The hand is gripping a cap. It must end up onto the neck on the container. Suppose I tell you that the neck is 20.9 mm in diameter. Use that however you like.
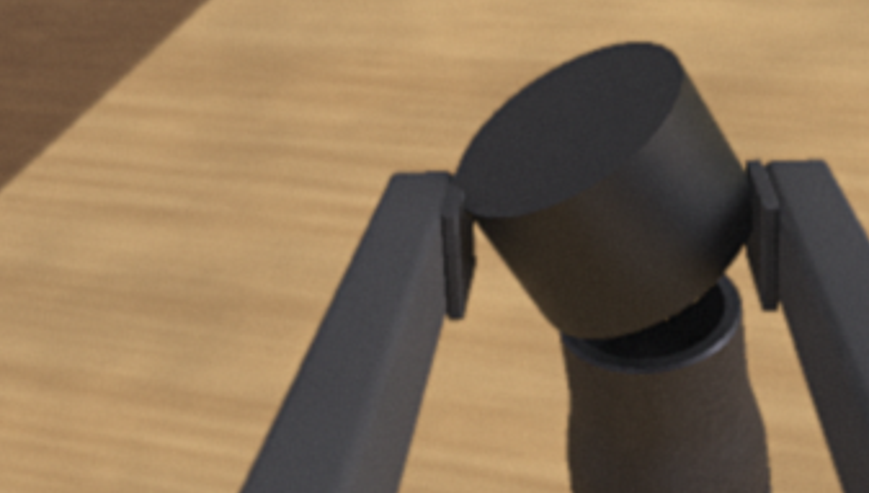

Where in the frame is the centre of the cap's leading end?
(646, 247)

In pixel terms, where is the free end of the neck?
(648, 307)

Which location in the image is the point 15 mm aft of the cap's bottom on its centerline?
(578, 144)

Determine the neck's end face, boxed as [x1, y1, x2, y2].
[560, 252, 739, 368]

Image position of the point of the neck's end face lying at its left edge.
(560, 318)

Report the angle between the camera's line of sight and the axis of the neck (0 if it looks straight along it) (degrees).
50.6°

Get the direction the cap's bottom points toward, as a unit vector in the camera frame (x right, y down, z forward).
[0.49, 0.73, 0.48]

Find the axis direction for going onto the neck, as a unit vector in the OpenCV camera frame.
[0.12, 0.82, 0.55]

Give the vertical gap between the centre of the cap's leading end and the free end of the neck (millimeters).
9 mm

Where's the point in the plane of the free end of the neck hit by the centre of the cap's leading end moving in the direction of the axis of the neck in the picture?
(654, 313)

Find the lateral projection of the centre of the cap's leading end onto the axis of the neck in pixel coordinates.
(640, 241)

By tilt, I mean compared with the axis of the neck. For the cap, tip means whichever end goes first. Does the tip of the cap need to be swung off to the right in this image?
No.

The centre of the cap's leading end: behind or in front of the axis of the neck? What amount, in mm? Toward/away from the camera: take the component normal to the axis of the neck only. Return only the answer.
In front, 1 mm

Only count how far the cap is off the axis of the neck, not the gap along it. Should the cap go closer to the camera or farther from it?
Farther

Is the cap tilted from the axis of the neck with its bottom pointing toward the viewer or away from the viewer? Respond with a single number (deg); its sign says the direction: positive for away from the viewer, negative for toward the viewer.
-1.0

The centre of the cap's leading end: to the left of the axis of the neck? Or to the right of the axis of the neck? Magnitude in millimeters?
Right, 1 mm
